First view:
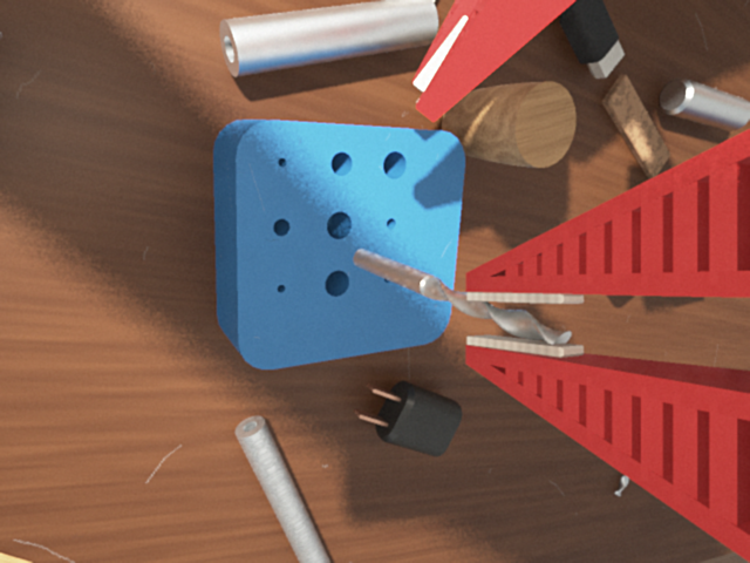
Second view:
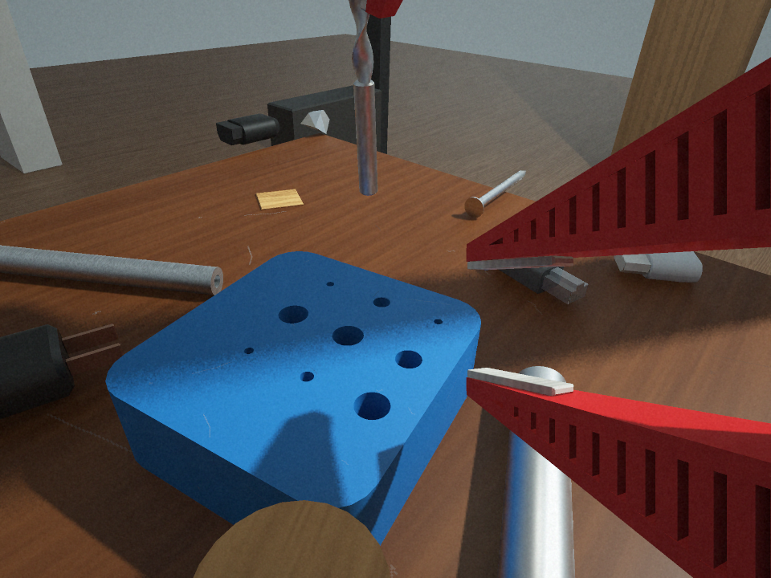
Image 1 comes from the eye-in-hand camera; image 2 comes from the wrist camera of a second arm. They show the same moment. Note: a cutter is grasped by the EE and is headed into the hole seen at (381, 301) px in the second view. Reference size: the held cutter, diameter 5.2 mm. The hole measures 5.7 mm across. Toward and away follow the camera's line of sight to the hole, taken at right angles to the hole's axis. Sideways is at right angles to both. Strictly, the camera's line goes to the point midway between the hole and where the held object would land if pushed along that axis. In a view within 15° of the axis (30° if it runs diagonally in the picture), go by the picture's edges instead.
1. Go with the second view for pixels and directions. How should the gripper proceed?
Swing the cutter's tail end 3° right and 4° away from the camera, pivoting on its leading end. Shift the cutter 4.7 mm right and 5.8 mm away from the camera. Then slide it straight in.
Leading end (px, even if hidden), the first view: (360, 257)
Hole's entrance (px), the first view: (281, 227)
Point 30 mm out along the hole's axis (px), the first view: (318, 245)
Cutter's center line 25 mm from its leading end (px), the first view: (417, 280)
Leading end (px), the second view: (368, 192)
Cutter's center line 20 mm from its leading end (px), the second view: (365, 121)
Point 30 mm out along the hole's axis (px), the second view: (384, 221)
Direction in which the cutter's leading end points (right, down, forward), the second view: [0.02, 0.79, 0.61]
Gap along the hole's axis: 41.8 mm
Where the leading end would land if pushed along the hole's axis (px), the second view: (367, 311)
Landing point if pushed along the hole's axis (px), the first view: (302, 230)
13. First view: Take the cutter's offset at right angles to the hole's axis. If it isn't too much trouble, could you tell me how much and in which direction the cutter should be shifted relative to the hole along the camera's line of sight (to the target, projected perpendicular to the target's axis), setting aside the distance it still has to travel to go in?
7.1 mm toward the camera
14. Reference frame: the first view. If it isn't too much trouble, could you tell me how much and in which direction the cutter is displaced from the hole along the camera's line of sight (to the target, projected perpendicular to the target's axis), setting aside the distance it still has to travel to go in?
7.1 mm away from the camera
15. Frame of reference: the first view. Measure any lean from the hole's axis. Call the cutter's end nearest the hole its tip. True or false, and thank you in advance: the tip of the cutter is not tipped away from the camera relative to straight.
True
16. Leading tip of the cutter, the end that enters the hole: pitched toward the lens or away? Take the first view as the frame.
Toward the lens
